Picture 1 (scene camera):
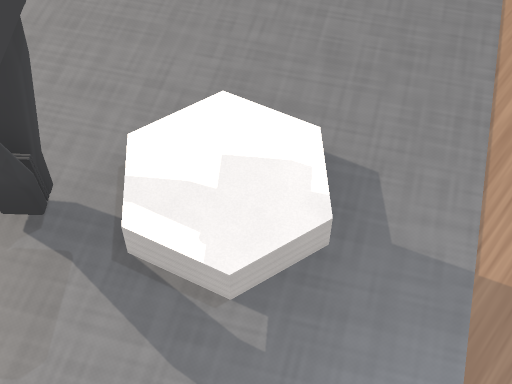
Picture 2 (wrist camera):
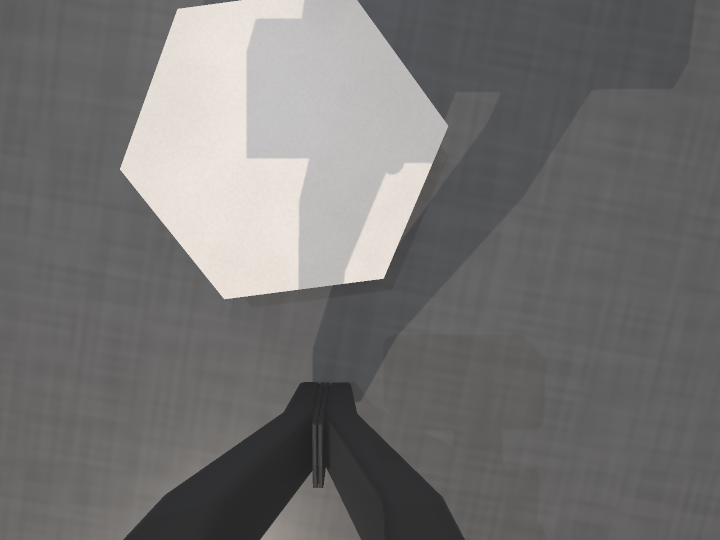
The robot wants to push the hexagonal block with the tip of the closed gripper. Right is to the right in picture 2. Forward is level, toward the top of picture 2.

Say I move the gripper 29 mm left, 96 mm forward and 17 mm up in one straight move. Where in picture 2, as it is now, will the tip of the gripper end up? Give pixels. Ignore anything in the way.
[198, 64]

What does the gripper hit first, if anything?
The hexagonal block

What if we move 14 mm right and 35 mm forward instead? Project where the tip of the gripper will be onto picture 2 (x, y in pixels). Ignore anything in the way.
[369, 295]

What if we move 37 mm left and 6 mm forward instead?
[204, 389]
